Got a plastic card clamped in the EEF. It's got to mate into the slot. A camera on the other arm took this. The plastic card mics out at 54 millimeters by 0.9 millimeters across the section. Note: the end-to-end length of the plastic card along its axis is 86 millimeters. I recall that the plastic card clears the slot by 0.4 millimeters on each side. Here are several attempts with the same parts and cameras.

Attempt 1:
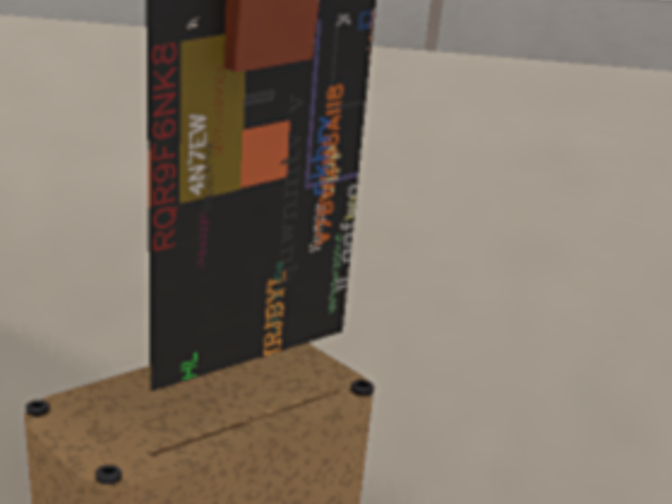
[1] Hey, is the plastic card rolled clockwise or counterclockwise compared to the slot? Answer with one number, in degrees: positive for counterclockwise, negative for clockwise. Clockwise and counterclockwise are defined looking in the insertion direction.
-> 0.0
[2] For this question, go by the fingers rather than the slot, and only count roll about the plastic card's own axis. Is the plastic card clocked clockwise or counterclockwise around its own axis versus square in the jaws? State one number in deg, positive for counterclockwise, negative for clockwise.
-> 0.0
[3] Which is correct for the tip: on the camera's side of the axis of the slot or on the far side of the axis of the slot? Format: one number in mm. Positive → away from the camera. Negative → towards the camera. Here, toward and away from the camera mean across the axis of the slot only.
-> 0.0
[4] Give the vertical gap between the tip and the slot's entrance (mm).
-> 16.1 mm

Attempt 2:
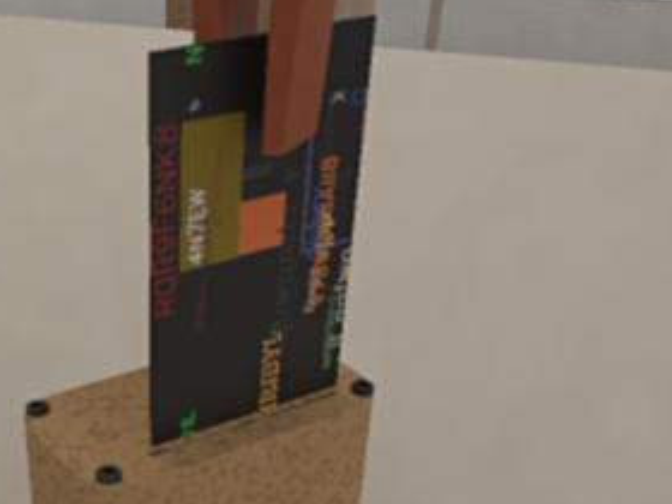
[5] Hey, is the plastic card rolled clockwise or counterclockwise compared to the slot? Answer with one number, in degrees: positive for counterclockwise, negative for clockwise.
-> 0.0
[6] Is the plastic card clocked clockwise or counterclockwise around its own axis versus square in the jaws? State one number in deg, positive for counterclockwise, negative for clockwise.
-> -29.2
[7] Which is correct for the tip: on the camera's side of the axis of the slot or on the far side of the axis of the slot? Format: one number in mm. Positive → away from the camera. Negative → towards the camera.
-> 0.3
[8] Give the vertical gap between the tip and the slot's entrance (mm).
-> 1.2 mm

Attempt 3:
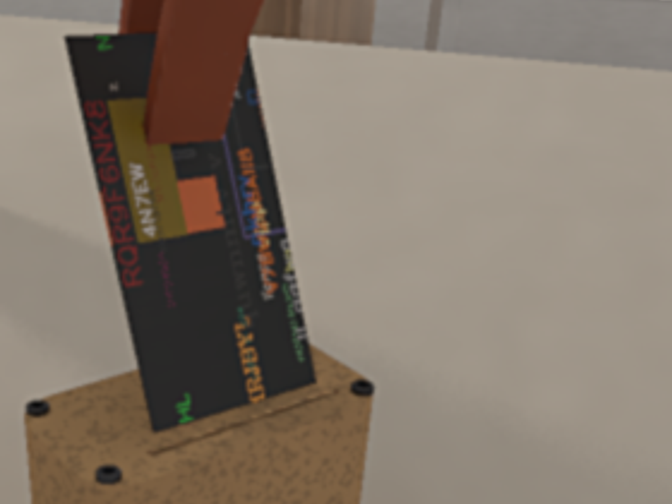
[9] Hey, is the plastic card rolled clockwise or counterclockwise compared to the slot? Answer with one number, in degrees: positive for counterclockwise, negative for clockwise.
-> 11.0
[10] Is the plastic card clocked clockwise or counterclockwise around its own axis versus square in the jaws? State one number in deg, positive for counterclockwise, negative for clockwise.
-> 27.5
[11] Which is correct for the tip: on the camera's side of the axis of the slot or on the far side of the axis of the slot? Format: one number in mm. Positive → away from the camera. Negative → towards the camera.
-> -1.5
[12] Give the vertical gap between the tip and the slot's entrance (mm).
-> 4.6 mm

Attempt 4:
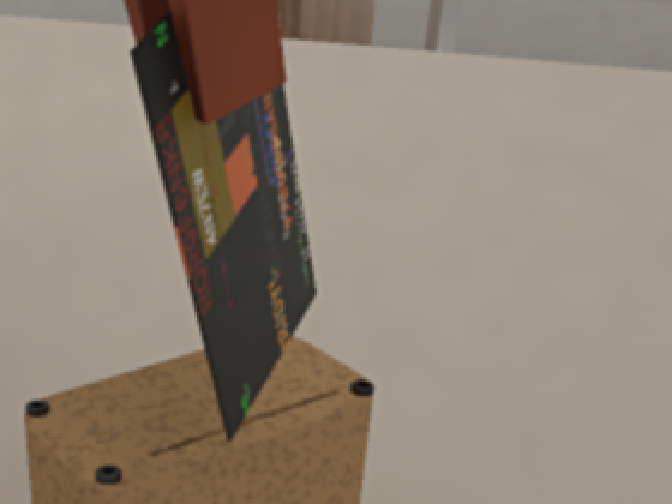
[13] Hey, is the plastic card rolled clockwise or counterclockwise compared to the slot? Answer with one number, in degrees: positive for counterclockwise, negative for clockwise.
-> 31.3
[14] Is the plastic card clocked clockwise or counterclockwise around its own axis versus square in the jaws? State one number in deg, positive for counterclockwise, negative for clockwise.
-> 31.3
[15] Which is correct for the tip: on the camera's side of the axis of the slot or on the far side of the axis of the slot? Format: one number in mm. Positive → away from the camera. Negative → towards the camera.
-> -1.9
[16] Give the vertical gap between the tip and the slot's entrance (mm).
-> 16.5 mm

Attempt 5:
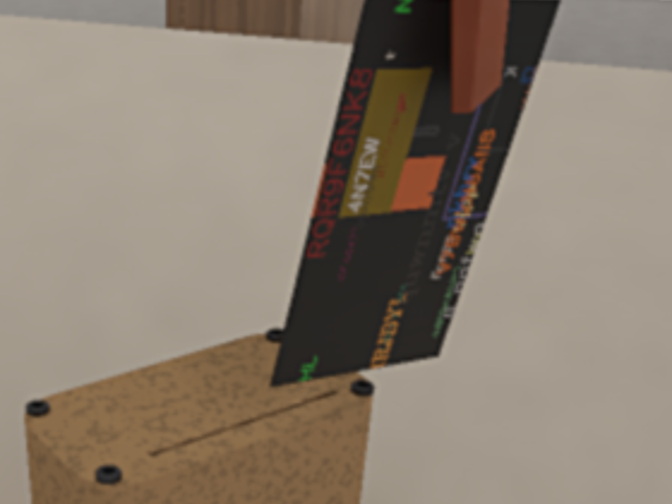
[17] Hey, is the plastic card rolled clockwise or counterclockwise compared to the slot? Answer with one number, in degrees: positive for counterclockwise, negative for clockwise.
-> -0.5
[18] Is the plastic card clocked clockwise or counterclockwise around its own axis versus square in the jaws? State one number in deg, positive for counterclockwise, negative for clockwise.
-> -25.8
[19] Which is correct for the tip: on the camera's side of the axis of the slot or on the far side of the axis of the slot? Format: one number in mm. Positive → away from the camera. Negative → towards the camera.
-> 17.8
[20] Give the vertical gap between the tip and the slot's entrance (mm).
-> 5.6 mm

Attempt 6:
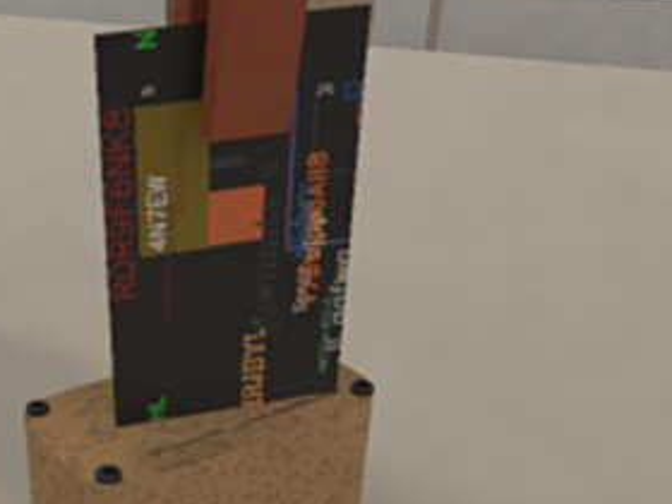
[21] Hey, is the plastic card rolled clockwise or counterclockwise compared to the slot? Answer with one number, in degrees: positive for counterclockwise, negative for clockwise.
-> -17.1
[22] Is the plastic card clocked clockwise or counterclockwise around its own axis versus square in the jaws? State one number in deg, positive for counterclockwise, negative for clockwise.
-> -17.1
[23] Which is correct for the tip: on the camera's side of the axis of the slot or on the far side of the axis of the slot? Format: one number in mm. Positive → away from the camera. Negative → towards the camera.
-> -3.9
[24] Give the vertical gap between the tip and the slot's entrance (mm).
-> 5.3 mm

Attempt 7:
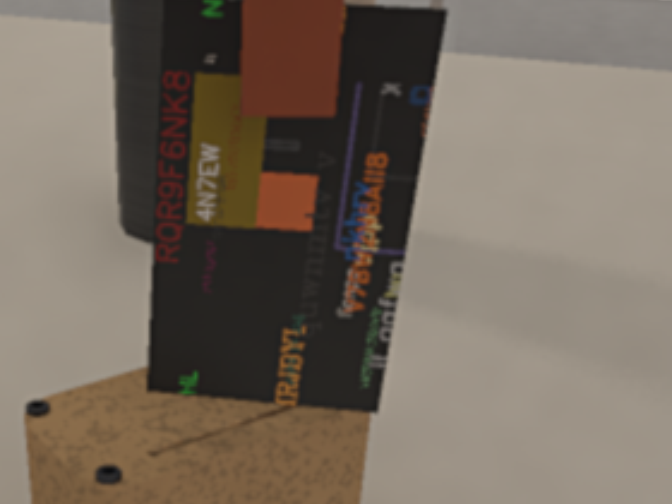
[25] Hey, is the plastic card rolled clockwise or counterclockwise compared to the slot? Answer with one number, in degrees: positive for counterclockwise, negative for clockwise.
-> -39.3
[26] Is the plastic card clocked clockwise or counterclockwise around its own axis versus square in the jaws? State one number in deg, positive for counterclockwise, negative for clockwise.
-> -3.0
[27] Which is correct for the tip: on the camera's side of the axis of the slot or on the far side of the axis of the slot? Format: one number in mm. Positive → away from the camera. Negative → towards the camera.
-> -2.1
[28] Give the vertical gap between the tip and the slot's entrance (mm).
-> 6.4 mm

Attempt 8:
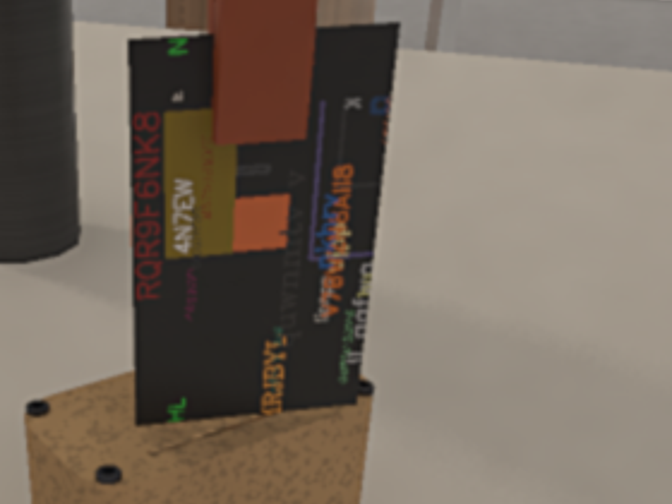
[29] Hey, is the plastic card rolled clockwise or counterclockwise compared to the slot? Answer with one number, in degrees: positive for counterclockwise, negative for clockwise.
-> -21.7
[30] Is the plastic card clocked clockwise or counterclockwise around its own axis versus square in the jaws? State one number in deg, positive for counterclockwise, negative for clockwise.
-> 0.0
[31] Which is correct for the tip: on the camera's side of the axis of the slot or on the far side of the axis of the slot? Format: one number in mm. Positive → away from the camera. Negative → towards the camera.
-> -0.2
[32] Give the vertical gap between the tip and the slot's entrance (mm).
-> 1.6 mm
